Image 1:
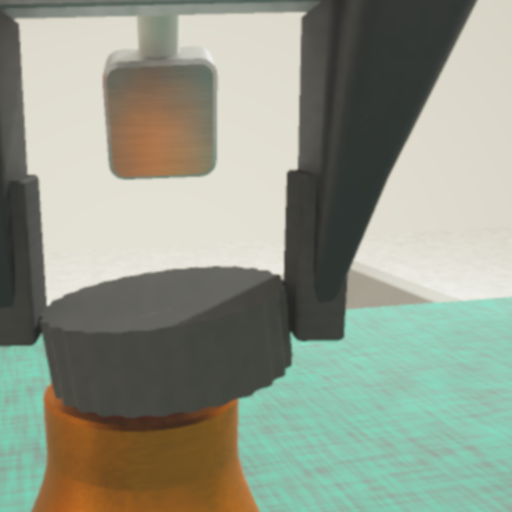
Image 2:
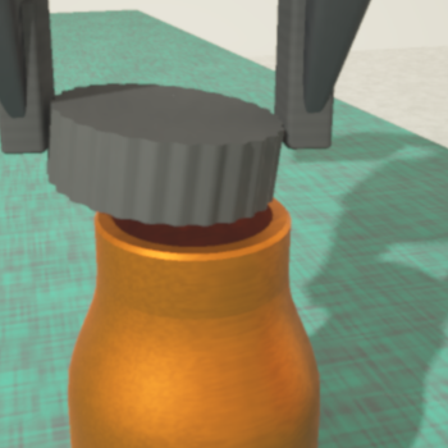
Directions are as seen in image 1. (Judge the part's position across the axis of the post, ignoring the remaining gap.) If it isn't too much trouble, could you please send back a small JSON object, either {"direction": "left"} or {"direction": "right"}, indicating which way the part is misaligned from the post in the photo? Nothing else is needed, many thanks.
{"direction": "right"}
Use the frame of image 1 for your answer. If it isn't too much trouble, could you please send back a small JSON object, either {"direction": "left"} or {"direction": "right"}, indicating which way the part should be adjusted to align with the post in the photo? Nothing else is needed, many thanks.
{"direction": "left"}
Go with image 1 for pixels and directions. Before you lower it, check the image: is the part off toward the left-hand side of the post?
No
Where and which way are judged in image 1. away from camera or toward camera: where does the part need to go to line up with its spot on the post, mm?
away from camera, 4.2 mm
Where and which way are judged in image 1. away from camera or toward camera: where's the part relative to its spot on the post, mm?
toward camera, 4.2 mm
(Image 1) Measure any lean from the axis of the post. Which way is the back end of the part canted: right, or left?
It's canted left.
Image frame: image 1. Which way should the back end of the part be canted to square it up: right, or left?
It should be canted right.
